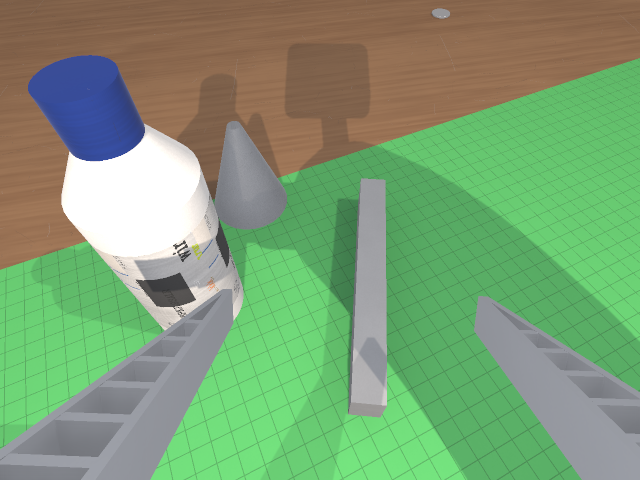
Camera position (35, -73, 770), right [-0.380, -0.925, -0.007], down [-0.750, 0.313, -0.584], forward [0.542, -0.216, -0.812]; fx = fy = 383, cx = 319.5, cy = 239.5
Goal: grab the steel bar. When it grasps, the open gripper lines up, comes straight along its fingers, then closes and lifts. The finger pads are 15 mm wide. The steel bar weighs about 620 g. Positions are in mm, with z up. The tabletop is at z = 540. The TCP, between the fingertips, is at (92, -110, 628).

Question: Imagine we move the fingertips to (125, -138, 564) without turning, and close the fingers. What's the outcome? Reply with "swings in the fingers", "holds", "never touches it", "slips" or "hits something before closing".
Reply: holds
